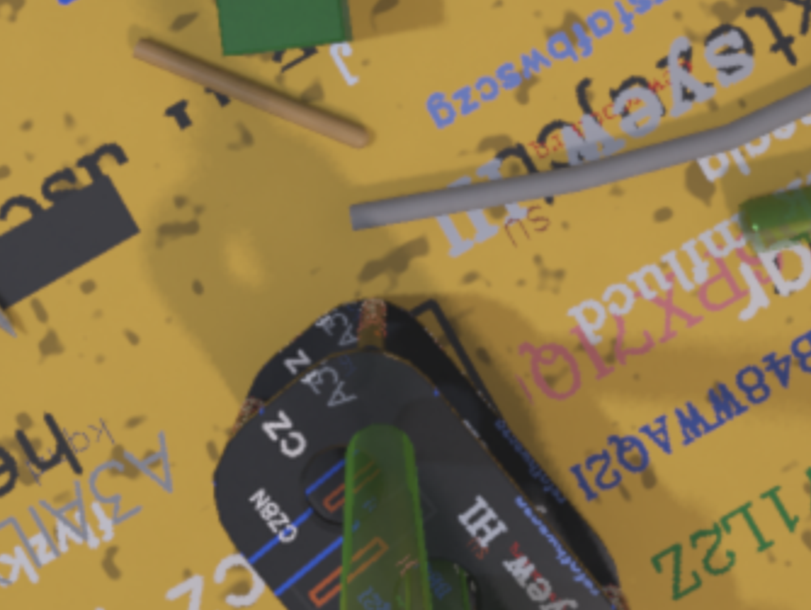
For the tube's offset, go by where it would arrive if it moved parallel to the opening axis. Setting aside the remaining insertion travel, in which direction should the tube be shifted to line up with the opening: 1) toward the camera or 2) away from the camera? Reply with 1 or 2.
2
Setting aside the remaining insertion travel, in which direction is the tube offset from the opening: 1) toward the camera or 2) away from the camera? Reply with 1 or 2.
1
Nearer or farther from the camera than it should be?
nearer
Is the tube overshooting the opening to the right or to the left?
right
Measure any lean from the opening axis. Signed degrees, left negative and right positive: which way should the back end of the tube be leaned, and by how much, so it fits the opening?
-1.6°
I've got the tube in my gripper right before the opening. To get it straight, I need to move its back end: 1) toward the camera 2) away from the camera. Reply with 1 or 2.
1
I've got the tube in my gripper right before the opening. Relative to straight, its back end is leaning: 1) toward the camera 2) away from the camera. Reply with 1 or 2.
2
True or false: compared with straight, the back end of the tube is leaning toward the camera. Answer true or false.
false
